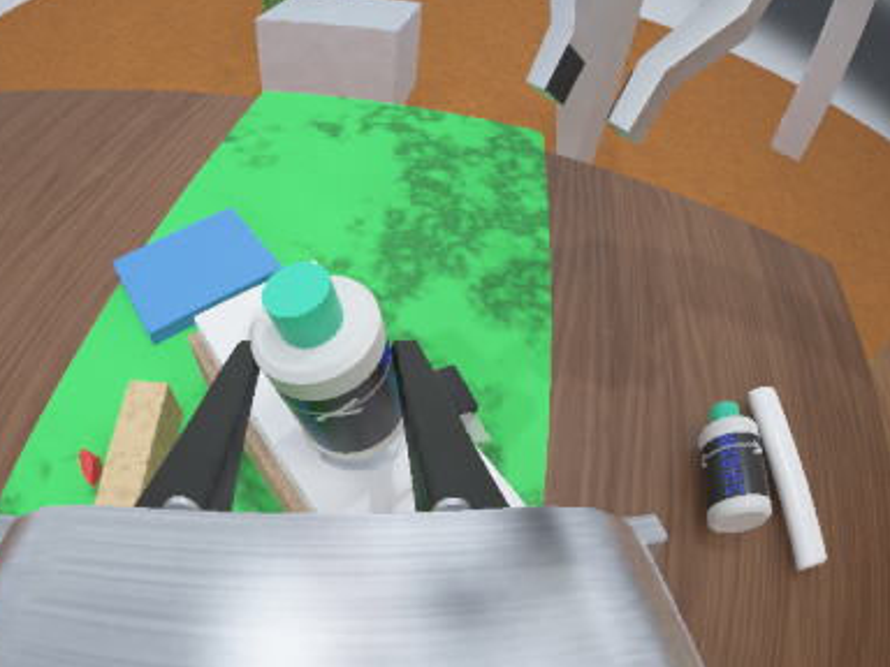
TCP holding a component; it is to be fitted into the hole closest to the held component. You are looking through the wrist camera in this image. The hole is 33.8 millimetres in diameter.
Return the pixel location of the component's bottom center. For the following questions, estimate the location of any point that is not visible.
(357, 414)
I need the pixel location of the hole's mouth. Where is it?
(357, 420)
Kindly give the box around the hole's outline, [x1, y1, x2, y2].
[308, 379, 406, 466]
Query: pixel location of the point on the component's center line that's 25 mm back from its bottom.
(336, 373)
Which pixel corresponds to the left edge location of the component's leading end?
(313, 417)
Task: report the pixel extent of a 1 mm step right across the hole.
2.9
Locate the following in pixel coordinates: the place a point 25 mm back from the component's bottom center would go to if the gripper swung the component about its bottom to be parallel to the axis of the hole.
(359, 370)
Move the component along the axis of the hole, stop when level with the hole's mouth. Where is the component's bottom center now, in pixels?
(355, 436)
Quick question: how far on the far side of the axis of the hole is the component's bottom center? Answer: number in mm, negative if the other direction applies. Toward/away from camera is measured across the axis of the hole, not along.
-6
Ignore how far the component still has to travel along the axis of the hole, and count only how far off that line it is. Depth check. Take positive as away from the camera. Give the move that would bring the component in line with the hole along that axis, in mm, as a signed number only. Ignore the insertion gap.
+6
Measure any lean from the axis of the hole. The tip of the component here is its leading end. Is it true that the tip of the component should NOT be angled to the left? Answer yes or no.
no
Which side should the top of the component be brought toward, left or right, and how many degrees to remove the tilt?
Right, 14°
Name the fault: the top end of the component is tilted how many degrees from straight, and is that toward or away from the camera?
2 degrees toward the camera
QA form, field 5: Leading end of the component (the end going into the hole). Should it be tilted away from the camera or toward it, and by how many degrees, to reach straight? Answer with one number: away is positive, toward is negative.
-2°
